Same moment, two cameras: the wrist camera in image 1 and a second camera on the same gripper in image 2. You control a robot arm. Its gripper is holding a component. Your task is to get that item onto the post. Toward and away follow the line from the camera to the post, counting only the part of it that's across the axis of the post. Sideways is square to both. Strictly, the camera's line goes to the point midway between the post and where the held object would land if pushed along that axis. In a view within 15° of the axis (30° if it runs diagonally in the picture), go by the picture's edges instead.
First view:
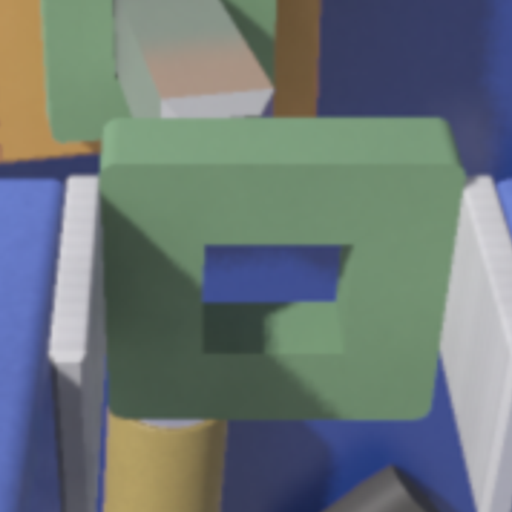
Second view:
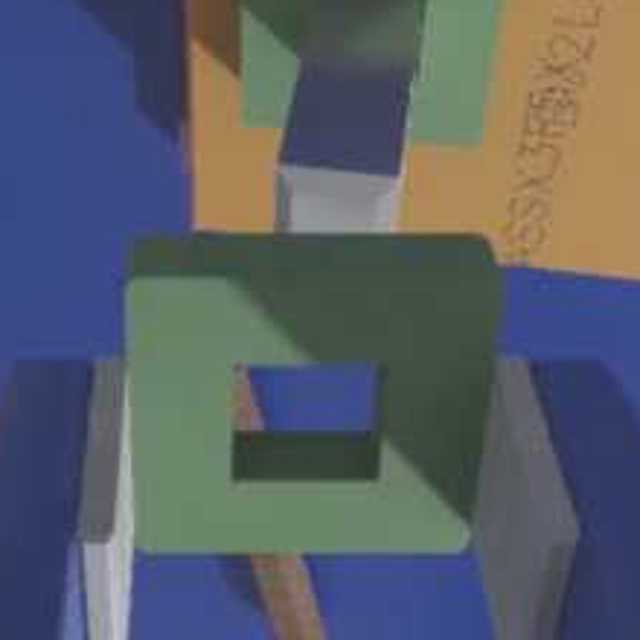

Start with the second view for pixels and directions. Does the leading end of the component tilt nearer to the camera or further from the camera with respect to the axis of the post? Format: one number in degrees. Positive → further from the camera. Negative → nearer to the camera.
+10

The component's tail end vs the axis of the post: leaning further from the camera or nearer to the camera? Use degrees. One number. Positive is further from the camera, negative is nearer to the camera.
-10

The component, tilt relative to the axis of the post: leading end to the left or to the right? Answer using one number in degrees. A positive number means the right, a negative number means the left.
-10

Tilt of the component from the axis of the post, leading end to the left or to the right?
left
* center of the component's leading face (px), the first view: (271,249)
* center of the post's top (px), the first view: (221,153)
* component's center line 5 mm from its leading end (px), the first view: (274,290)
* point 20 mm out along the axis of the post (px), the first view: (274,264)
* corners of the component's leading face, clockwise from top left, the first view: (102,115), (453,115), (417,366), (111,366)
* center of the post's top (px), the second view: (332,230)
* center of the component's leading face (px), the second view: (303,375)
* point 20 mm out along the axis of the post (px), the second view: (302,395)
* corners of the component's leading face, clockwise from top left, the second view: (127,231), (493,231), (455,500), (137,500)
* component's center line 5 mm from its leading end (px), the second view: (307,415)
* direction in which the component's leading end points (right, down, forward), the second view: [0.00, -0.55, 0.83]
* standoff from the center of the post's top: 17.8 mm
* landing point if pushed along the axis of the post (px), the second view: (329,230)
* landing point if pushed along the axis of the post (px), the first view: (224,153)

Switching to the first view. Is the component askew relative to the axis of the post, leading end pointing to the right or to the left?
right

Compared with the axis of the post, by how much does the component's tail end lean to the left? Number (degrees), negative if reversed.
+13

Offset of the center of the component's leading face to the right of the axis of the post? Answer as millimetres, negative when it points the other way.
+0.2

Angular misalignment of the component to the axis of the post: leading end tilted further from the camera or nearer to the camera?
nearer

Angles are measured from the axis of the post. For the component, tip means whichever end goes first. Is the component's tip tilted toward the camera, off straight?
Yes.
